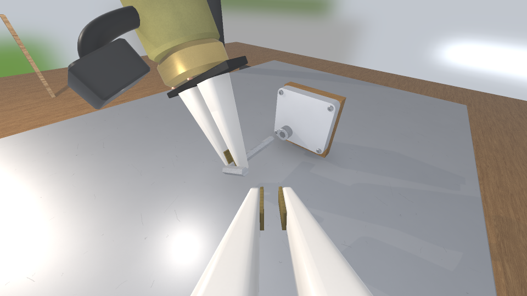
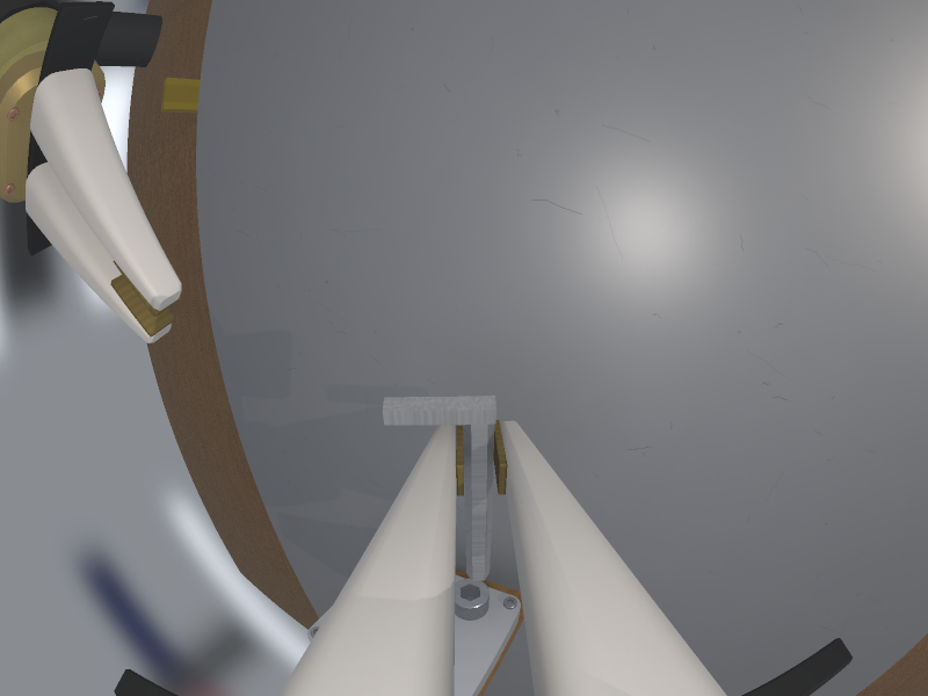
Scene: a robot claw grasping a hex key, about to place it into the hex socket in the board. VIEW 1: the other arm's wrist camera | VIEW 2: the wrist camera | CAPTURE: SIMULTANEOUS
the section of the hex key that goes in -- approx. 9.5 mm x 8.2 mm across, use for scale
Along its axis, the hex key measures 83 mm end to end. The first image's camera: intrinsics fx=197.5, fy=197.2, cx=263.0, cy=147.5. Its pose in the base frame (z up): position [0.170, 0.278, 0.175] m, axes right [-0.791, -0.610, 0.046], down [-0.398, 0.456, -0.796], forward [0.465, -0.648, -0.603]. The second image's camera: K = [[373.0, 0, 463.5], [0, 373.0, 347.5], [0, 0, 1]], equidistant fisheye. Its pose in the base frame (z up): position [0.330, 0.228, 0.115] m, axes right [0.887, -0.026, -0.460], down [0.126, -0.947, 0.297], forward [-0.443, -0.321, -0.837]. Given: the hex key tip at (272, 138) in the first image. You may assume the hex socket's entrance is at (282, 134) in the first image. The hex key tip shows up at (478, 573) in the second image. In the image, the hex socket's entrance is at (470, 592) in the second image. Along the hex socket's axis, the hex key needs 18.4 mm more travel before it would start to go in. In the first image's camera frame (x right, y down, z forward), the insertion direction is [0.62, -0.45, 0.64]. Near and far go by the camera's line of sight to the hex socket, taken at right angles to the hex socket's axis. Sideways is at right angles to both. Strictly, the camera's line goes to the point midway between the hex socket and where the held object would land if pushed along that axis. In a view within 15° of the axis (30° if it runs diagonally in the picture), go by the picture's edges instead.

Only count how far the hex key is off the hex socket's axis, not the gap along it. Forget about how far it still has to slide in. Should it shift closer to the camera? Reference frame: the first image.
Yes

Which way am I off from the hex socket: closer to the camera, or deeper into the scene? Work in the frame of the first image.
Deeper into the scene.
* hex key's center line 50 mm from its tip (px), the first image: (246, 157)
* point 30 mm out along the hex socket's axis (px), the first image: (269, 144)
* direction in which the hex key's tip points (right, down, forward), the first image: [0.62, -0.45, 0.64]
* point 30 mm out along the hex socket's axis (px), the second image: (469, 552)
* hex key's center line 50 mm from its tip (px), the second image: (478, 485)
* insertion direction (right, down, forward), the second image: [0.02, 0.95, 0.33]
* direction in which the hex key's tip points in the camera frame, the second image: [0.02, 0.95, 0.33]
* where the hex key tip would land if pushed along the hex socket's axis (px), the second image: (477, 596)
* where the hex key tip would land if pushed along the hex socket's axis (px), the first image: (279, 133)
